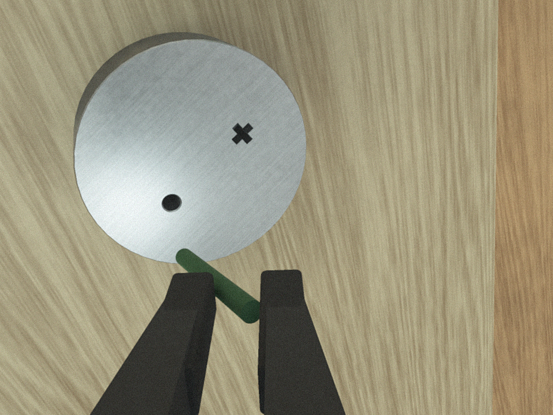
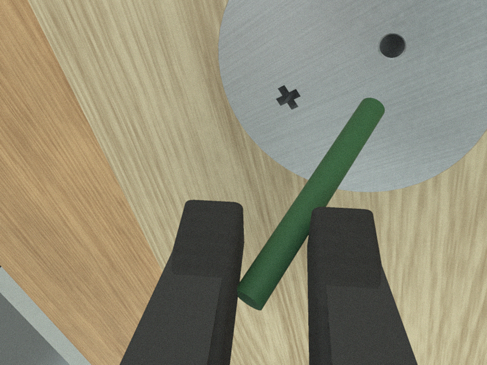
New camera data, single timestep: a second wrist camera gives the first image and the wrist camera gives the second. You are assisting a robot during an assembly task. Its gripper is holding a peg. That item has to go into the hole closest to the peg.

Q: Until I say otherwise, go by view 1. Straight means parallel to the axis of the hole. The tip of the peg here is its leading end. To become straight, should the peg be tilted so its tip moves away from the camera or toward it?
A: It should be tilted so its tip moves toward the camera.

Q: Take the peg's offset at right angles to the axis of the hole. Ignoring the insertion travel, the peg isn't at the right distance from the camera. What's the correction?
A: Bring it closer to the camera.

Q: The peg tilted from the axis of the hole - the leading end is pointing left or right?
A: Left

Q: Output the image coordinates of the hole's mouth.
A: (171, 203)

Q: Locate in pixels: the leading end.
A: (184, 256)

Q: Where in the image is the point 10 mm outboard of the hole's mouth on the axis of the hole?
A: (177, 216)

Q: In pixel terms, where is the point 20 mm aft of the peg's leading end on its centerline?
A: (211, 278)

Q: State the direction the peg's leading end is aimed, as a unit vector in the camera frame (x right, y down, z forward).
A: [-0.48, -0.16, 0.86]

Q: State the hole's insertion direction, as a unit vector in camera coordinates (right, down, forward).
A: [-0.36, -0.41, 0.84]

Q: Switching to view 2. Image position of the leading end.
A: (372, 107)

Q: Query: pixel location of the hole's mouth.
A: (391, 46)

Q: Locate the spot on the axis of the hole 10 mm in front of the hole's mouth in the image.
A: (382, 64)

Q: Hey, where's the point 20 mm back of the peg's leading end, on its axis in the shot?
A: (320, 187)

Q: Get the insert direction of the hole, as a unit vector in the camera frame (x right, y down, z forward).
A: [0.44, -0.61, 0.66]

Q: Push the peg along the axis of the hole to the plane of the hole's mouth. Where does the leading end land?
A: (403, 42)

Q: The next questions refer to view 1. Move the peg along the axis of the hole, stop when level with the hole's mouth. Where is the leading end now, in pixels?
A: (165, 208)
